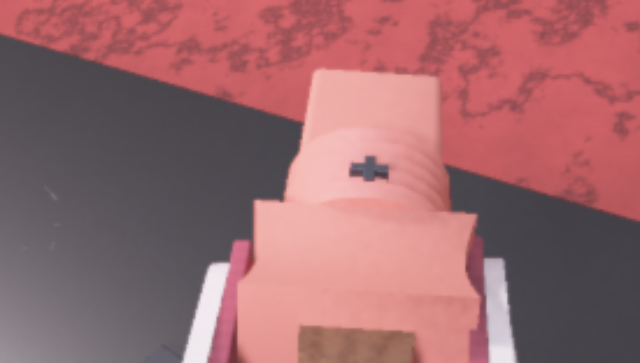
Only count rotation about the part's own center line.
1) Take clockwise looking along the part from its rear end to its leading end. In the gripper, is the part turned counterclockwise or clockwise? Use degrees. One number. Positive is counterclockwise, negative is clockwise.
-5
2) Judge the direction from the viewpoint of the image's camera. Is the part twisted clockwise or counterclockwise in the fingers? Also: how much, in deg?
Clockwise, 5°
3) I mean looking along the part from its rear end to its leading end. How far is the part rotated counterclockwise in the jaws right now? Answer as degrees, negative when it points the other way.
-5
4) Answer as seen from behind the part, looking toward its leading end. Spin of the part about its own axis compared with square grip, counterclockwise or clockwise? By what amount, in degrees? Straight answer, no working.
Clockwise, 5°
